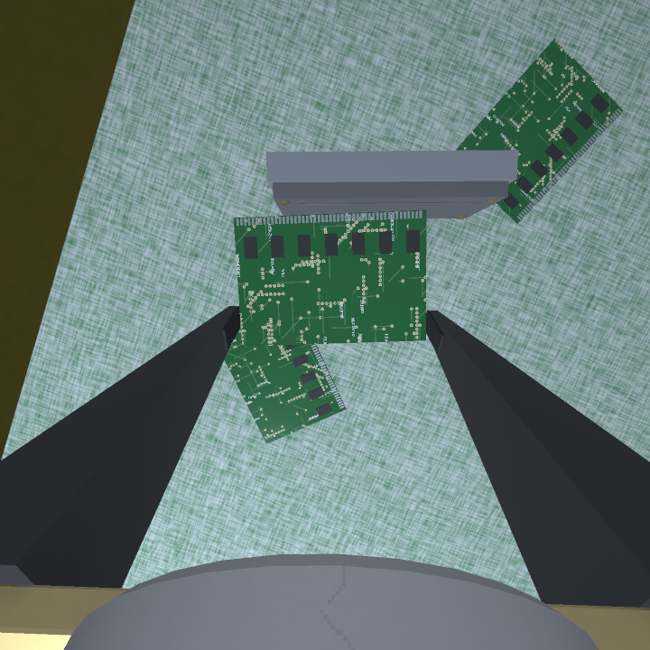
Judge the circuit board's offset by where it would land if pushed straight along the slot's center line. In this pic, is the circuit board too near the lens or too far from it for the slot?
Too near

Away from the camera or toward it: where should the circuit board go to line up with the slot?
Away from it

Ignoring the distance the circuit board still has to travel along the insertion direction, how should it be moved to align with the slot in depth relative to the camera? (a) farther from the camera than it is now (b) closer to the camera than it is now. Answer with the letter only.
a

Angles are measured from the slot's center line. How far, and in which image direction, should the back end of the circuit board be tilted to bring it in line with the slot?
1.7° to the left

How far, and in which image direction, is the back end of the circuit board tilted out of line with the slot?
1.7° to the right

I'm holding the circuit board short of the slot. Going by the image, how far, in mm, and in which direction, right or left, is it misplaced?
32.4 mm, left

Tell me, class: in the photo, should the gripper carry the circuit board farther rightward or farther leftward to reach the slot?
It should carry it farther rightward.
